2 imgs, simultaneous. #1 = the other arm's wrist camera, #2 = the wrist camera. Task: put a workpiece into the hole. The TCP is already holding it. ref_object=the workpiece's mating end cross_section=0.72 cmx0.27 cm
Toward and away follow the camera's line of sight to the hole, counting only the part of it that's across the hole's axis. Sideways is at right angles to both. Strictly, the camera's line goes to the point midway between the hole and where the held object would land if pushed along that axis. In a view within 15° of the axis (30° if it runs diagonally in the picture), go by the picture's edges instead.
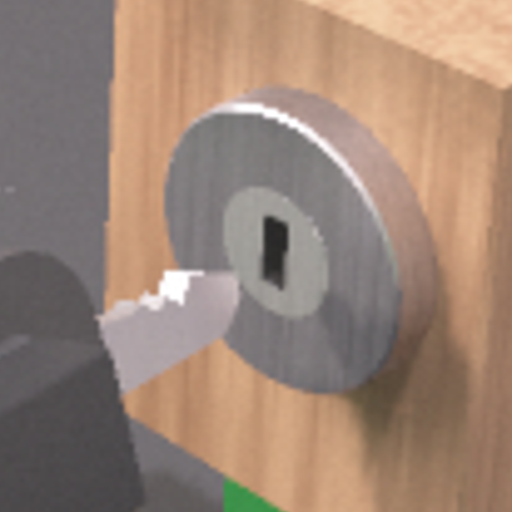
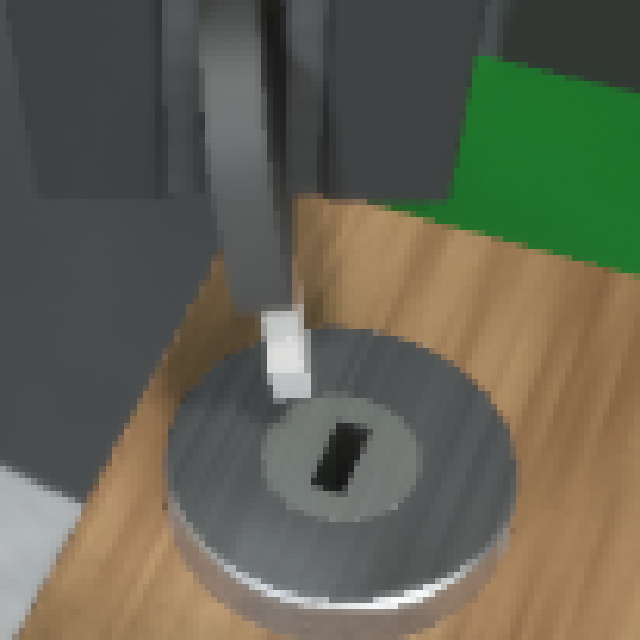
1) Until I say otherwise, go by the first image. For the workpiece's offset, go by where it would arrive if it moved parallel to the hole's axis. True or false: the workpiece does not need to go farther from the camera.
False
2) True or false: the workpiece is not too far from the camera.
True
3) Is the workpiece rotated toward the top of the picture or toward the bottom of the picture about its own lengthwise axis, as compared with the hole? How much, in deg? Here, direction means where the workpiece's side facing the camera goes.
Up, 20°
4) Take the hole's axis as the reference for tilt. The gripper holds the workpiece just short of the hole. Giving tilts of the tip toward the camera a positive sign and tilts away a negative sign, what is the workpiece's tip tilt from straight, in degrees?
-7°
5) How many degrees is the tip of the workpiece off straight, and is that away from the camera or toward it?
7°, away from the camera
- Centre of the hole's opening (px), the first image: (275, 252)
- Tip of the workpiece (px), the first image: (226, 284)
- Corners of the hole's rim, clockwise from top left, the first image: (265, 212), (289, 224), (284, 292), (260, 279)
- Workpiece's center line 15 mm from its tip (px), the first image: (122, 344)
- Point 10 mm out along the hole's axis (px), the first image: (201, 291)
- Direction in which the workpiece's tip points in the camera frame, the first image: [0.69, -0.27, 0.67]
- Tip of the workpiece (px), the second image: (292, 387)
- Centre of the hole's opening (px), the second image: (340, 456)
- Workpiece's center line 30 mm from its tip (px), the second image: (254, 120)
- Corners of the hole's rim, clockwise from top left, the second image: (338, 418), (372, 428), (343, 496), (308, 485)
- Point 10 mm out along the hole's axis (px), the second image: (346, 380)
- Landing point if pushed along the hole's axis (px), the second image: (289, 469)
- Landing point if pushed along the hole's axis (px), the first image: (305, 242)
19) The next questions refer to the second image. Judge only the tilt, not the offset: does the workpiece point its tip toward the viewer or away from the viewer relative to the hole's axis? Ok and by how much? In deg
Away, 2°
